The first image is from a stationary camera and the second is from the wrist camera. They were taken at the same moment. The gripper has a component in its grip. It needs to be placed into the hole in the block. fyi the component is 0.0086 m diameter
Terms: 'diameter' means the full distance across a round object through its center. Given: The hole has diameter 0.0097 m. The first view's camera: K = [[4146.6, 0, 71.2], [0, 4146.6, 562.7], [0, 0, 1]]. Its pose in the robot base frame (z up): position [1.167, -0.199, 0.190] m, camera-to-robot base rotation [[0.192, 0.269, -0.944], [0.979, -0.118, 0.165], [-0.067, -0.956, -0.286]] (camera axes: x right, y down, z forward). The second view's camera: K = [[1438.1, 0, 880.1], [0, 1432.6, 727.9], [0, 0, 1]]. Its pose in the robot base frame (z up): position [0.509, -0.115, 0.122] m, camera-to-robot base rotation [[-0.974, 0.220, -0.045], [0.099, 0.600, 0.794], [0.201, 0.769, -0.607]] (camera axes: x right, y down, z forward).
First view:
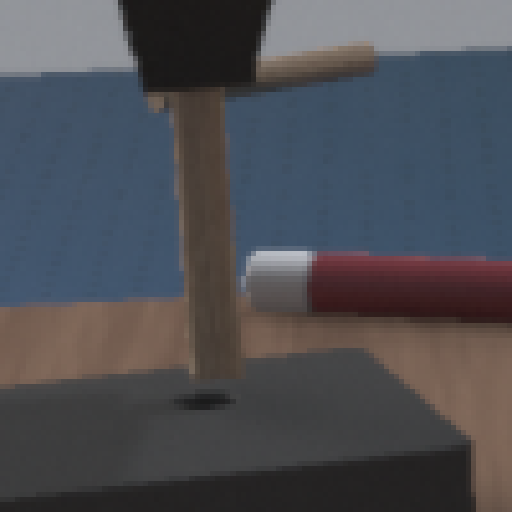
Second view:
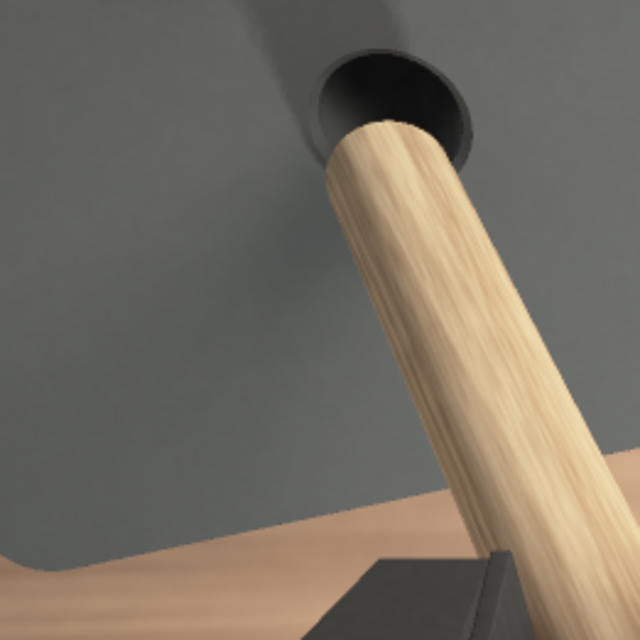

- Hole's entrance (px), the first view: x=205, y=400
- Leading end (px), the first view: x=217, y=379
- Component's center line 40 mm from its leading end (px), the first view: x=199, y=132
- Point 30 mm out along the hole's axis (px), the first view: x=194, y=219
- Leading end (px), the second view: x=390, y=180
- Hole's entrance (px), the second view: x=391, y=126
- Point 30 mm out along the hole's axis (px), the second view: x=389, y=395
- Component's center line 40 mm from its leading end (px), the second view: x=564, y=556
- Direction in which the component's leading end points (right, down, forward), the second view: [-0.42, -0.72, 0.55]
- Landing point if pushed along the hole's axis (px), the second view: x=390, y=154
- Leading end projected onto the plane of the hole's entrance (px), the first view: x=218, y=400
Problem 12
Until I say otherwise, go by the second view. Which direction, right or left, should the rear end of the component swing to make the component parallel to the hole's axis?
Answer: Left
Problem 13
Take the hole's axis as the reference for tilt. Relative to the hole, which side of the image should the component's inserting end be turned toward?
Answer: Right
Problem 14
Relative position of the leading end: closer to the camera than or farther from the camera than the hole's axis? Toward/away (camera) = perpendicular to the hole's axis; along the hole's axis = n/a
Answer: Farther
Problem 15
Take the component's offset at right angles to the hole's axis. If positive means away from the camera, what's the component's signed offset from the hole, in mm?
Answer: +2 mm
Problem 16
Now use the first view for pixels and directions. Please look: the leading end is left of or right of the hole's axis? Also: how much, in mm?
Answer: Right, 2 mm
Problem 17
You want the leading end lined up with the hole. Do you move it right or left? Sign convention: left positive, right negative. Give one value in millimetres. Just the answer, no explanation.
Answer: 2
